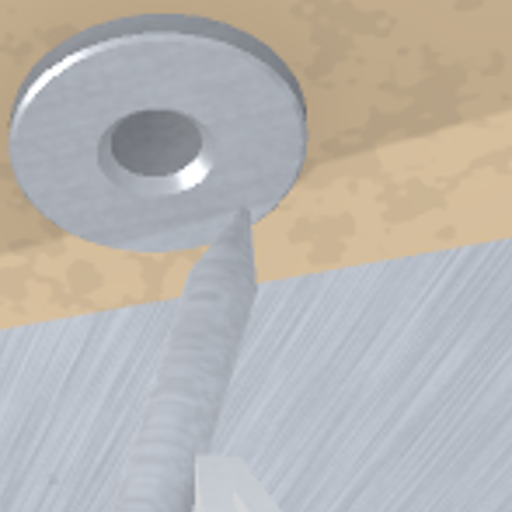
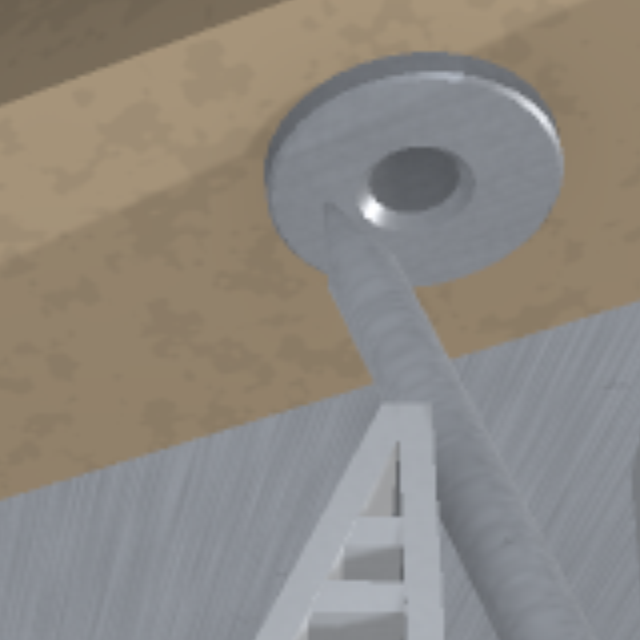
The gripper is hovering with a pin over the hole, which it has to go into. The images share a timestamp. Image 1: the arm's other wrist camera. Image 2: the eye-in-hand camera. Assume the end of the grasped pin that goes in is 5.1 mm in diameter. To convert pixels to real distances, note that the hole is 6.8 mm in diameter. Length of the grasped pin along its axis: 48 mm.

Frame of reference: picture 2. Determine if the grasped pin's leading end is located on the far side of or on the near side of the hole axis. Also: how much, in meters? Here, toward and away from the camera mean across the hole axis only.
Near side, 0.0031 m
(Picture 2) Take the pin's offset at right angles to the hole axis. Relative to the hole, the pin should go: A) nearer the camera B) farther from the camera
B
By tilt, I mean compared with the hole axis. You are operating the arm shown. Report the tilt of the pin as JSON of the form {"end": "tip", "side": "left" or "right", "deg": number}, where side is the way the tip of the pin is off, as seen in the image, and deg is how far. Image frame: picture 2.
{"end": "tip", "side": "left", "deg": 14}
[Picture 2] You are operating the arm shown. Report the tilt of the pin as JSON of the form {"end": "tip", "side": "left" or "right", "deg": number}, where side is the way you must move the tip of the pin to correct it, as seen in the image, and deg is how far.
{"end": "tip", "side": "right", "deg": 14}
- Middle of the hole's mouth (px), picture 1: (156, 153)
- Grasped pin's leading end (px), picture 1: (244, 211)
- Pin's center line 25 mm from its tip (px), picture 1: (163, 472)
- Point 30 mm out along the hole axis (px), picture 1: (153, 470)
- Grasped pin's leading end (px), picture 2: (327, 205)
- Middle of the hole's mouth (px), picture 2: (415, 190)
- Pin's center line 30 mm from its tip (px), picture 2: (484, 514)
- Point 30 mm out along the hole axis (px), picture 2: (473, 516)
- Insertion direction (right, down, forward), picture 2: [-0.08, -0.77, 0.63]
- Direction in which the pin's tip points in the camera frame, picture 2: [-0.30, -0.71, 0.64]
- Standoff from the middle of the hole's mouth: 0.0033 m
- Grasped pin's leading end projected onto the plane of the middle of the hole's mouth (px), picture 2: (323, 173)
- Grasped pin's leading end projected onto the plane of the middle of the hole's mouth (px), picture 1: (243, 181)
